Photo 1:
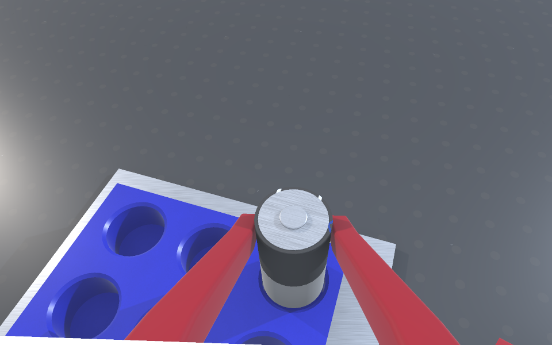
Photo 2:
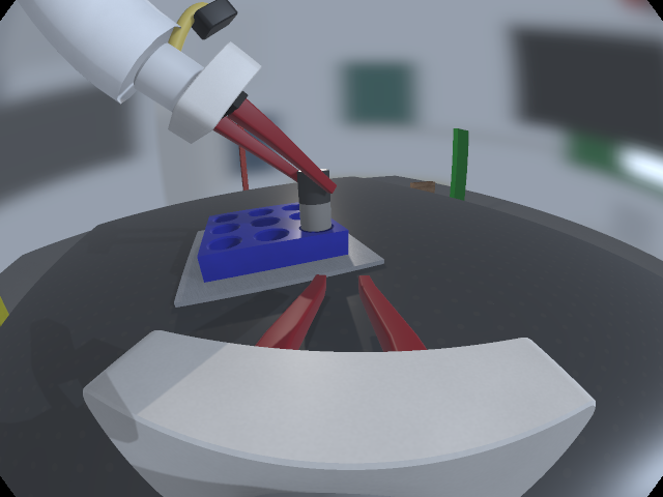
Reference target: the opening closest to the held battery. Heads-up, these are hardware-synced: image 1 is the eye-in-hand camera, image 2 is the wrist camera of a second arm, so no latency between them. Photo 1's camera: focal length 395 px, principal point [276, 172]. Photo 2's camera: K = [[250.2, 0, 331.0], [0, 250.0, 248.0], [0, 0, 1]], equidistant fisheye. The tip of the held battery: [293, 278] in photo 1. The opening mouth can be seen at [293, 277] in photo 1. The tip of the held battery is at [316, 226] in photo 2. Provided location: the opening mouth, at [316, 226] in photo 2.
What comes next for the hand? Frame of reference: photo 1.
It's lined up and straight, so slide it straight in.
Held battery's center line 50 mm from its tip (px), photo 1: [293, 231]
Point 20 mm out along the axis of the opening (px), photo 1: [293, 260]
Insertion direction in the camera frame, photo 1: [0.03, 0.62, 0.78]
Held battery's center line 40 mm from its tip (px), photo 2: [314, 190]
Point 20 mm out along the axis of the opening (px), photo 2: [315, 208]
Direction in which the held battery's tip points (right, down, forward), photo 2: [0.03, 0.92, 0.40]
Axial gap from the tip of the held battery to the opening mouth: 0.2 mm
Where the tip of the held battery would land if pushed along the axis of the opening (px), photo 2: [316, 226]
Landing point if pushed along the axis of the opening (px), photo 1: [293, 278]
